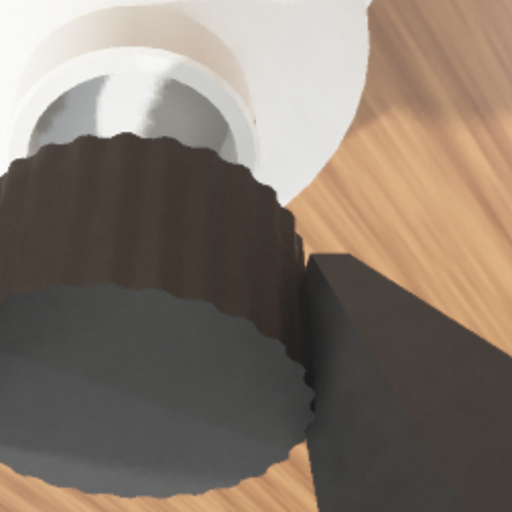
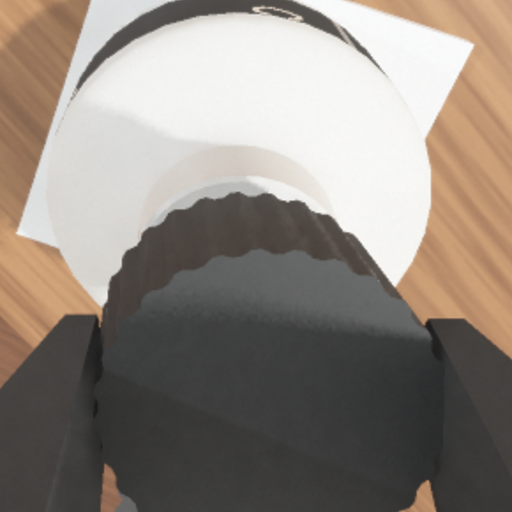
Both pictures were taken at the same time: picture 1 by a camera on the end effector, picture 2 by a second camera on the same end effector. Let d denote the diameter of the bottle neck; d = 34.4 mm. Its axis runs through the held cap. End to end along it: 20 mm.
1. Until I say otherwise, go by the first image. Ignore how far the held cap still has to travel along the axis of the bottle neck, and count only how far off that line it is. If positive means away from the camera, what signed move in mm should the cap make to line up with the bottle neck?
-2 mm
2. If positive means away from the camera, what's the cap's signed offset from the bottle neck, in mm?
+2 mm
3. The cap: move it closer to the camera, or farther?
Closer
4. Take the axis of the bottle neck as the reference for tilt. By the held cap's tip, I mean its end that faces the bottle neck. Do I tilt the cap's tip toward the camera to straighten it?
No.
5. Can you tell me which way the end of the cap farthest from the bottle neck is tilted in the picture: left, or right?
Left
